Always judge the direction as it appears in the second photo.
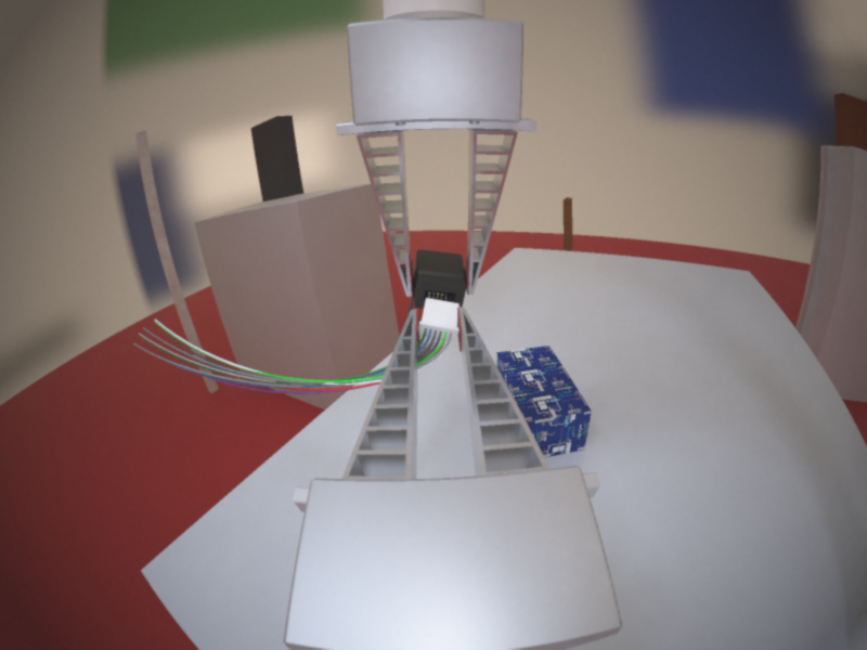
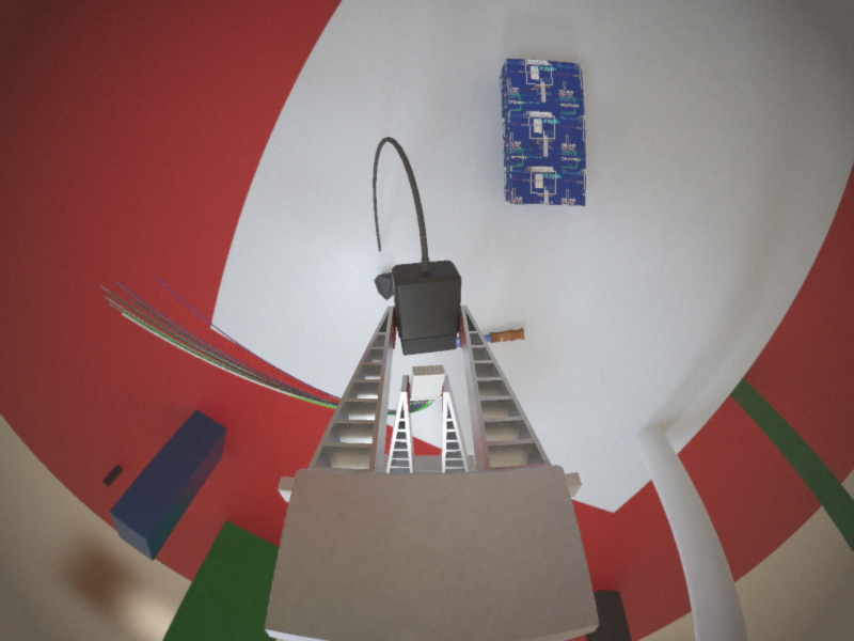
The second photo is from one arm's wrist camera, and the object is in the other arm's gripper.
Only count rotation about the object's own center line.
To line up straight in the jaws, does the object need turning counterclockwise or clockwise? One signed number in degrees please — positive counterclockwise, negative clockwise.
-11

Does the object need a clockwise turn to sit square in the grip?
yes

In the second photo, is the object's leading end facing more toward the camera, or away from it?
toward
